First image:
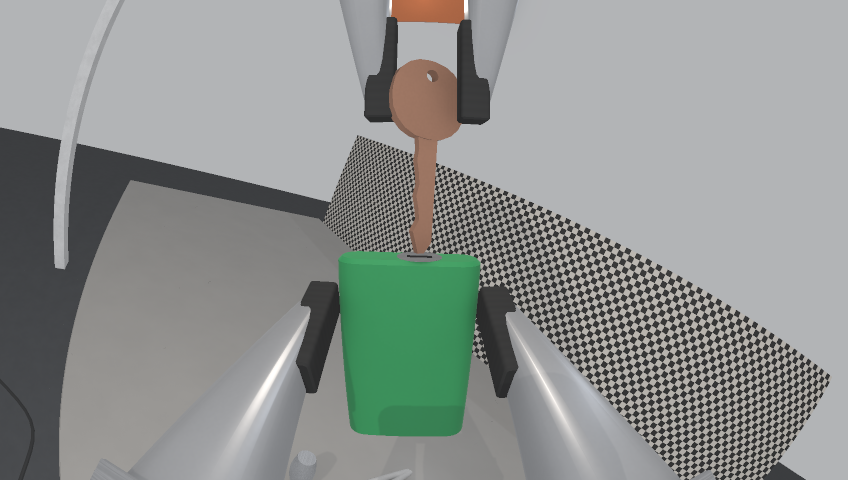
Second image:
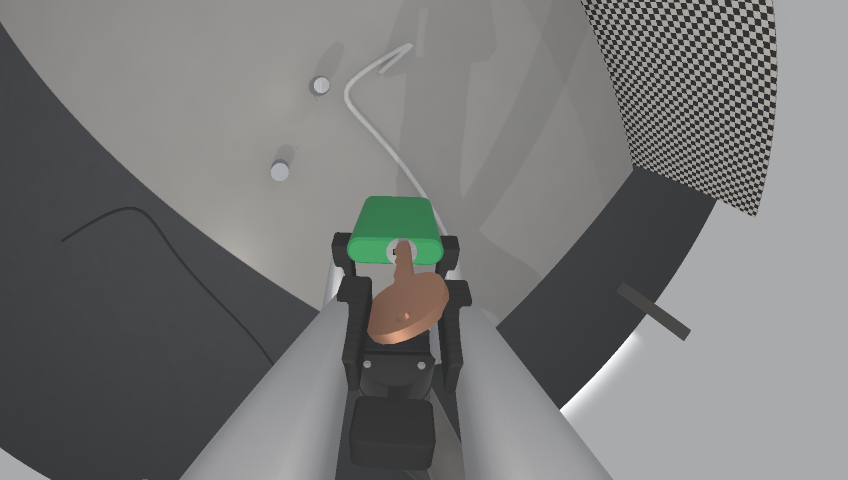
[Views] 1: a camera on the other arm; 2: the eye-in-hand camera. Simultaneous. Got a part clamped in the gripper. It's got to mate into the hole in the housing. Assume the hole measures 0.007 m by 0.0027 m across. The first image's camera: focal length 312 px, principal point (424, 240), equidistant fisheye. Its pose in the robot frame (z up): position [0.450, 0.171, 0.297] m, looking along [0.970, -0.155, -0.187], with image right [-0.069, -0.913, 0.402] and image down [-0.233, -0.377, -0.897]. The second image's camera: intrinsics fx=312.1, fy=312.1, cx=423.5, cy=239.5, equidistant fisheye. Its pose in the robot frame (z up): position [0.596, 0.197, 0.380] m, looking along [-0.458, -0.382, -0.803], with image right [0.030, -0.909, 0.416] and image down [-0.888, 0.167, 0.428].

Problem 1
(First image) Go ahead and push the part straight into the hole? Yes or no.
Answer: No. Tilt the part's tail end 3 degrees toward the camera, pivoting on its tip. Roll it 29 degrees clockwise, as seen from its tail end. Move the part 3.6 mm toward the camera. Then slide it straight in.

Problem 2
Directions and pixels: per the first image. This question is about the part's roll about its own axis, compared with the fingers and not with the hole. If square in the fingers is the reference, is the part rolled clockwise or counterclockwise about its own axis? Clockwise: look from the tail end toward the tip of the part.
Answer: Counterclockwise

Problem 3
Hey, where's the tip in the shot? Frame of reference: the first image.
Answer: (418, 252)

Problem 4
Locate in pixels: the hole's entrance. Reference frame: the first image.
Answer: (419, 256)

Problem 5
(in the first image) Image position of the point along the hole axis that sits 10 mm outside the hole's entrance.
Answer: (420, 220)

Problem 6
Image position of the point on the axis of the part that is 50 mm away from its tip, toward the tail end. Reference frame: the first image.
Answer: (429, 85)

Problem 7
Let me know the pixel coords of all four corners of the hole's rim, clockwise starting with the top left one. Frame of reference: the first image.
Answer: (407, 255), (431, 255), (432, 258), (406, 257)

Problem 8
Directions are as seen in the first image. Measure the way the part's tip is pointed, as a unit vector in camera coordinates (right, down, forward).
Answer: [-0.06, 0.99, 0.12]

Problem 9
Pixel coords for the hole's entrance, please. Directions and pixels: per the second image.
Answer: (401, 252)

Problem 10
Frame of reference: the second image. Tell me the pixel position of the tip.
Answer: (401, 244)

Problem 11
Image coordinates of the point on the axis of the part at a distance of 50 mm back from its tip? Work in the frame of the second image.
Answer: (405, 315)

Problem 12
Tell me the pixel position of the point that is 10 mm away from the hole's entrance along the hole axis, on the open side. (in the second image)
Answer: (401, 263)

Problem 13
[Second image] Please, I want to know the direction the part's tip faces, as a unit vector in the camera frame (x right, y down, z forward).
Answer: [-0.09, -0.36, 0.93]

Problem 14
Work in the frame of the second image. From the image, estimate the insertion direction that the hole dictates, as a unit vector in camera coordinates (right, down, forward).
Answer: [-0.06, -0.40, 0.91]

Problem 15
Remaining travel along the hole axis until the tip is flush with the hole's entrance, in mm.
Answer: 0.2 mm

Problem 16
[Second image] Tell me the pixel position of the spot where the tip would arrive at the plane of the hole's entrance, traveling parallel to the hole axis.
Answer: (401, 244)

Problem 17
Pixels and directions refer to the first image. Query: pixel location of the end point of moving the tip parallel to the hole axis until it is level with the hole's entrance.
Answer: (418, 253)
